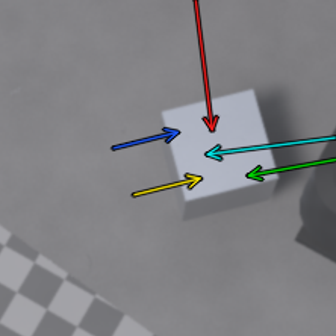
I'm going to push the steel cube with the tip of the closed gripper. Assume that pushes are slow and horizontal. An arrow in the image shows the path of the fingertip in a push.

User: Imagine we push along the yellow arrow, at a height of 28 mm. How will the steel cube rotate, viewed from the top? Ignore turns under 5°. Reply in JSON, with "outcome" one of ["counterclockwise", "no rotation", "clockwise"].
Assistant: {"outcome": "counterclockwise"}
